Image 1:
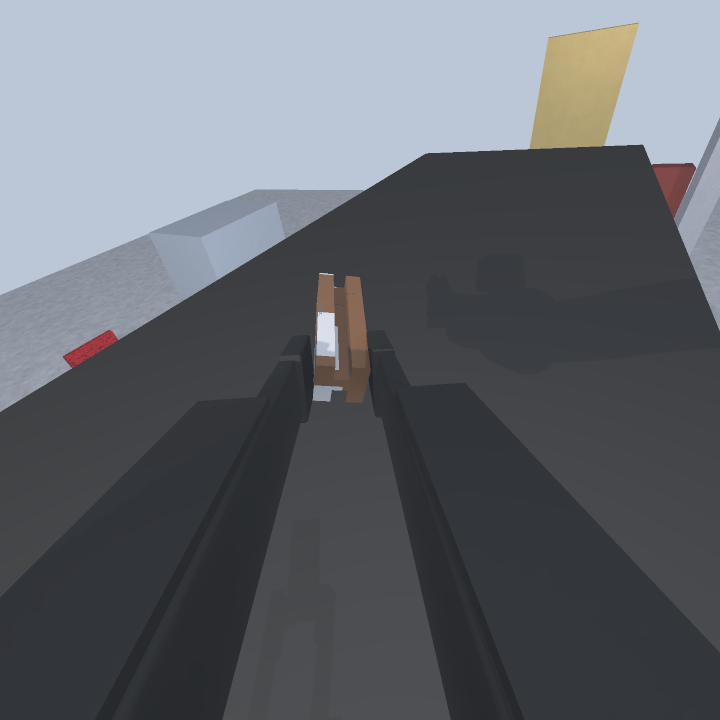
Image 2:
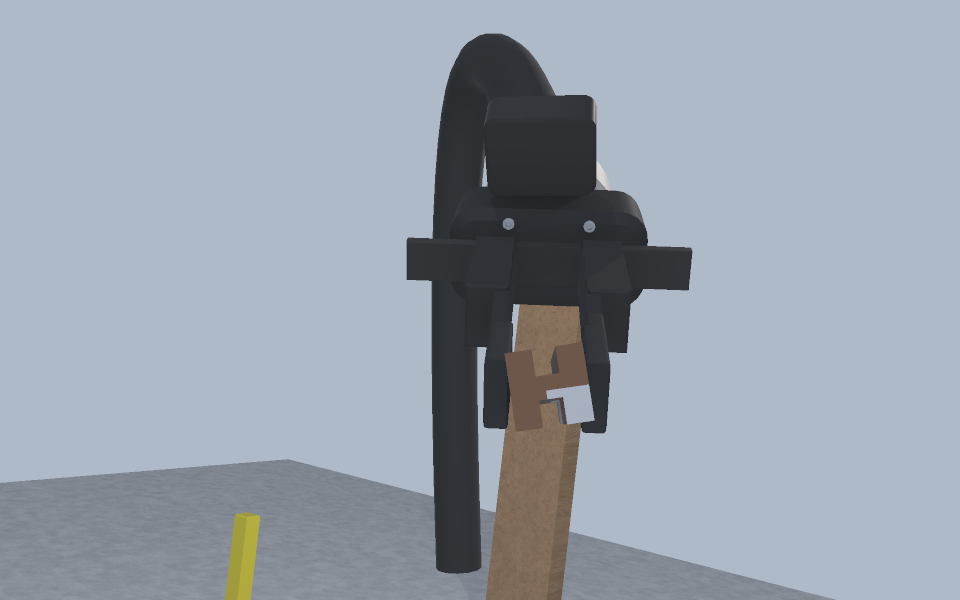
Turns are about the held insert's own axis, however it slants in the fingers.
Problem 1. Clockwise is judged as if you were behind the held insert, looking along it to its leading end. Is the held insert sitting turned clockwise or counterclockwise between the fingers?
clockwise
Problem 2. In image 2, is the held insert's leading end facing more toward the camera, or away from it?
toward
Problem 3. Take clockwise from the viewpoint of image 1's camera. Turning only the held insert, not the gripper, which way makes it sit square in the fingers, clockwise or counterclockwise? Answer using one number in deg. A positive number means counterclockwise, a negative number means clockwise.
+11
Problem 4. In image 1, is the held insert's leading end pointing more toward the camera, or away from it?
away
